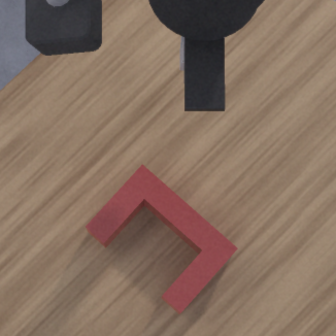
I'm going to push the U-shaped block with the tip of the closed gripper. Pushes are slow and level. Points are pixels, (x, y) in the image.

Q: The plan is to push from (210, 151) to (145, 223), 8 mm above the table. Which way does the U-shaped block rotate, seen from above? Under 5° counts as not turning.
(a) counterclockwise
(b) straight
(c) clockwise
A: a
